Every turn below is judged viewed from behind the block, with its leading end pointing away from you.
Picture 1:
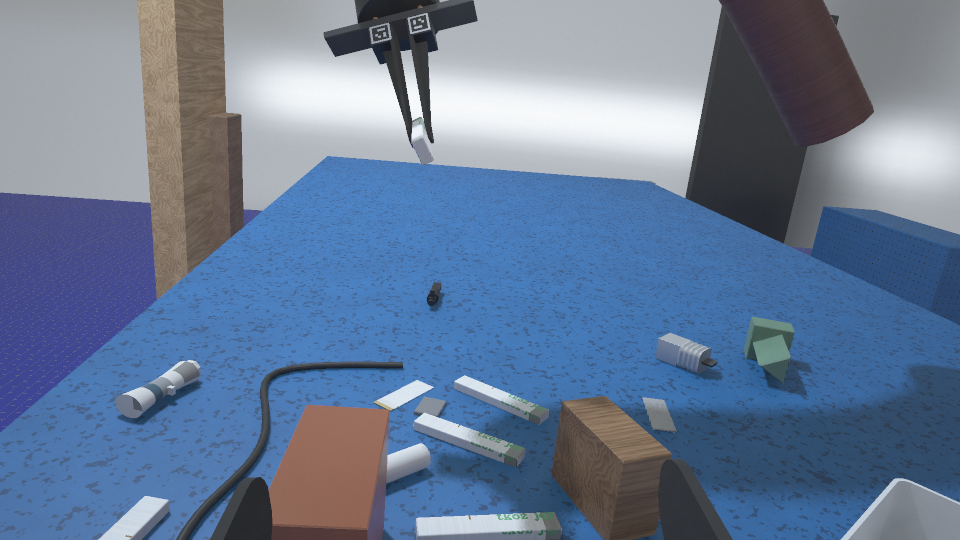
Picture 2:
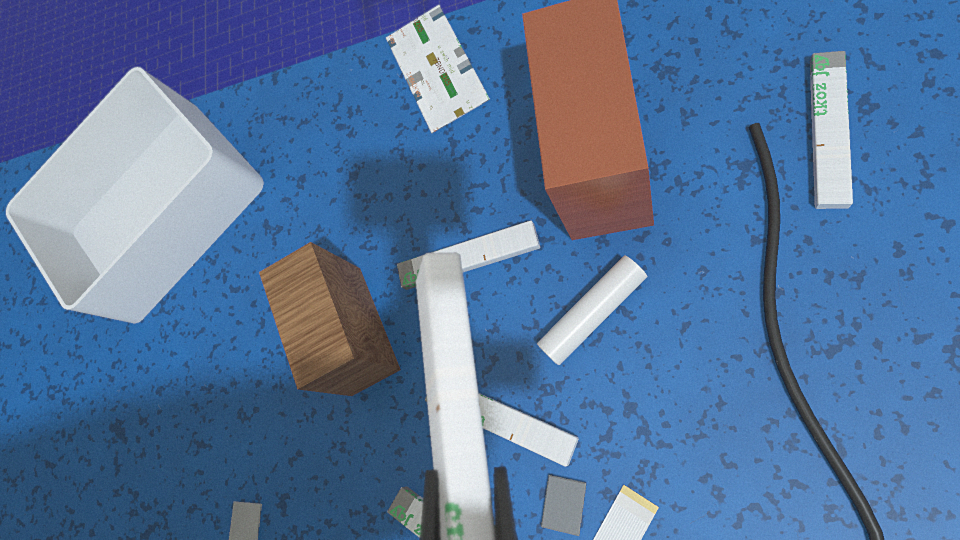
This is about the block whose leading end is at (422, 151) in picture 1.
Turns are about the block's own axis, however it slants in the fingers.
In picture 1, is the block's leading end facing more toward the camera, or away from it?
Toward

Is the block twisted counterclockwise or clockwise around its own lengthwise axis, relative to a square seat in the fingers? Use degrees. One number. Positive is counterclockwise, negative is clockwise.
-11
